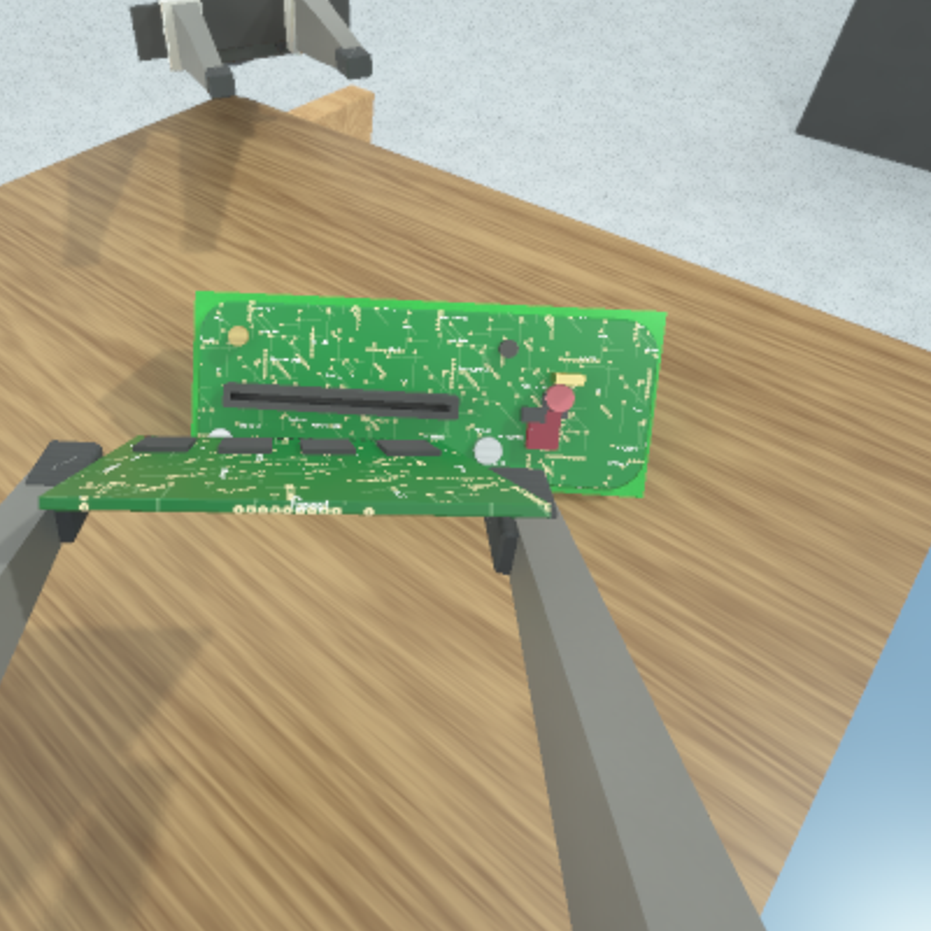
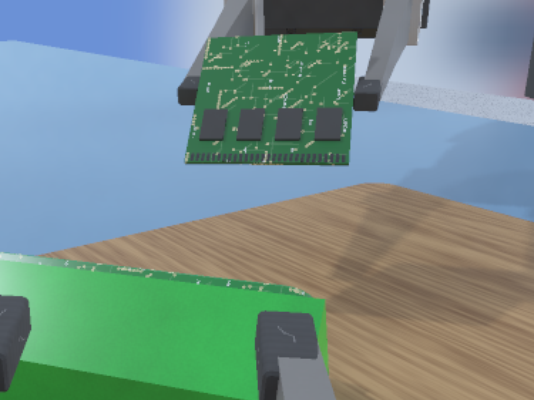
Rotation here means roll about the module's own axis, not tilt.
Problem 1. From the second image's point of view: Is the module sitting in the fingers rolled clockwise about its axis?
Yes
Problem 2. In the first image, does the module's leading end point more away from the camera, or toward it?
Away
